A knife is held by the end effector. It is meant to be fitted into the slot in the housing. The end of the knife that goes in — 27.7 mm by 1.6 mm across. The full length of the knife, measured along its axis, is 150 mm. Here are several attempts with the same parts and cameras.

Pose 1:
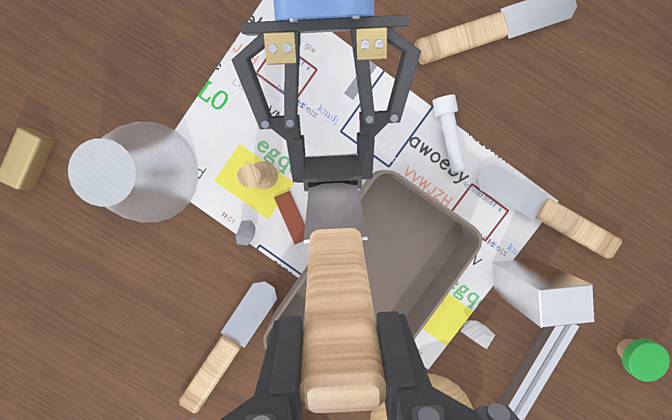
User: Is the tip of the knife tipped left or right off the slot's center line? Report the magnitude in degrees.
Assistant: 0°
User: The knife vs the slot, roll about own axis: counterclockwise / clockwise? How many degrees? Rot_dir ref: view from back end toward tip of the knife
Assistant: 0°
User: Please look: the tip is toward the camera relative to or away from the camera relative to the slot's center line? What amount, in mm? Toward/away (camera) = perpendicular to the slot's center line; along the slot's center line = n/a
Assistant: 0 mm
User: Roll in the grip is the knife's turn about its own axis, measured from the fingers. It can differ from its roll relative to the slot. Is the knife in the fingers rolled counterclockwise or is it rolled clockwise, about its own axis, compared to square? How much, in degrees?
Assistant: 0°
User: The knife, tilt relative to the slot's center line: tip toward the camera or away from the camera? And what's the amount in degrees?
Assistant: 0°
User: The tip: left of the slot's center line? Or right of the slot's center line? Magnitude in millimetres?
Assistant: 0 mm
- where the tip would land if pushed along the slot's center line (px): (332, 183)
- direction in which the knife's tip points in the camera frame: [-0.02, -0.42, 0.91]

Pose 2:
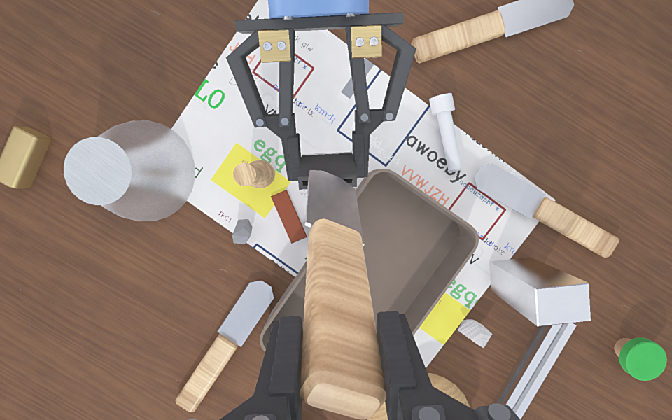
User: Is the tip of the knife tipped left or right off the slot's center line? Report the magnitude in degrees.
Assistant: 0°
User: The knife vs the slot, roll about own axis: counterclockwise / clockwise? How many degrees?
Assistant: clockwise, 27°
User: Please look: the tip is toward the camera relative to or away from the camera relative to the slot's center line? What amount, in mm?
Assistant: toward, 4 mm
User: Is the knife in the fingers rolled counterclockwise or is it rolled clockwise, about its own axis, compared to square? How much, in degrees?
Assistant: clockwise, 27°
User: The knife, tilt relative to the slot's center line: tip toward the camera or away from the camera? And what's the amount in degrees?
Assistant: toward, 2°
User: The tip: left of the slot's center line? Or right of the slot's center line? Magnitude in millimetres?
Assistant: right, 3 mm
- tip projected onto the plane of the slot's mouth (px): (331, 174)
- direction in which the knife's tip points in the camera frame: [-0.03, -0.46, 0.89]

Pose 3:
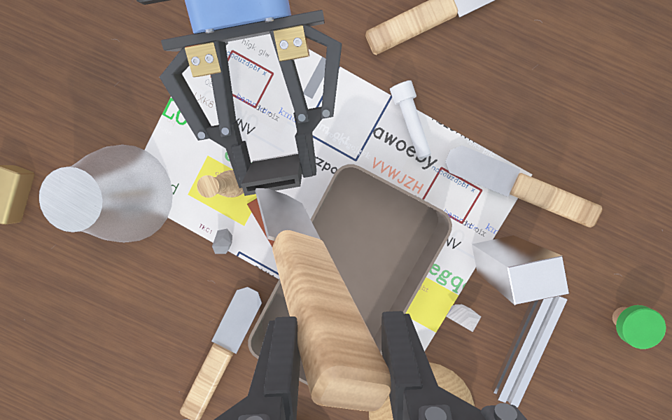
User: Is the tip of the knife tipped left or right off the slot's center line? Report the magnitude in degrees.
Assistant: left, 12°
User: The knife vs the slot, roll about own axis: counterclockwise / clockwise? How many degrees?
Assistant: clockwise, 35°
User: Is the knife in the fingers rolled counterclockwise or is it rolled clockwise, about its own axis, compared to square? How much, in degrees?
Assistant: clockwise, 27°
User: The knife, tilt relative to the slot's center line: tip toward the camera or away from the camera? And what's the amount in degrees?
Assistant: away, 6°
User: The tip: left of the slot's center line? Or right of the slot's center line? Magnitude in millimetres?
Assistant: right, 5 mm
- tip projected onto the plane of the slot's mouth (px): (278, 187)
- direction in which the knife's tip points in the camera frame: [-0.26, -0.38, 0.89]
